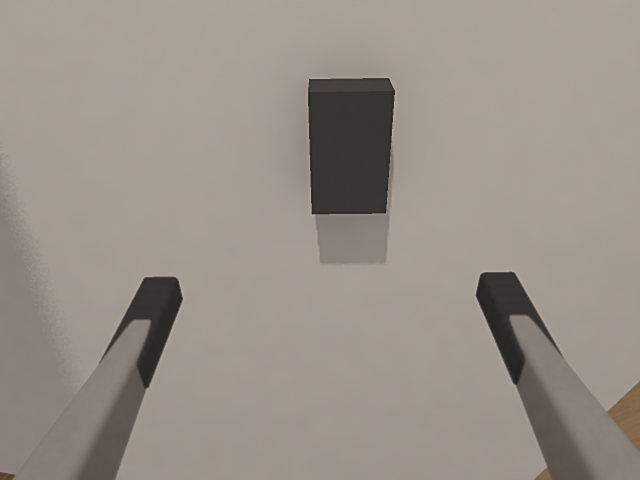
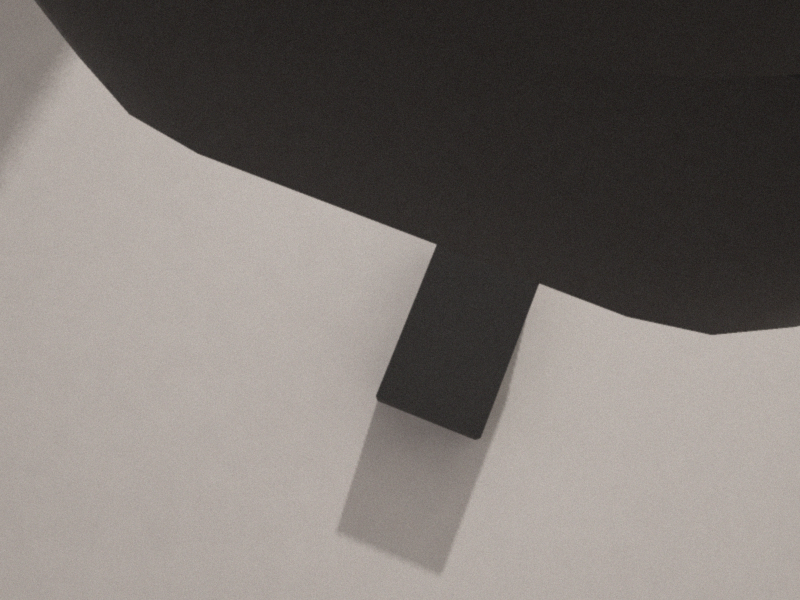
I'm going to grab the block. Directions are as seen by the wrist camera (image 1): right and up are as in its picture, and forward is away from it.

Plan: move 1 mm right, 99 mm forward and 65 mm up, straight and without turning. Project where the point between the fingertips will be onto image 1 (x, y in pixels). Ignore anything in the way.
(325, 115)

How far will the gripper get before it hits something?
About 112 mm
